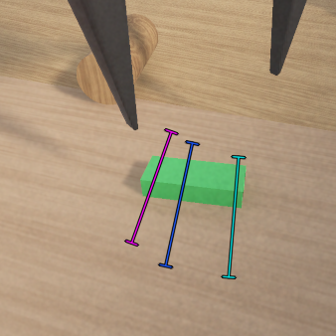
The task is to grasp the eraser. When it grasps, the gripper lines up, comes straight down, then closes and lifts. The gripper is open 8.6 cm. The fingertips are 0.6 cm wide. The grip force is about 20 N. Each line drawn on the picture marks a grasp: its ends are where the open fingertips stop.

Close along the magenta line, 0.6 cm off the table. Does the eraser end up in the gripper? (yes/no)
yes
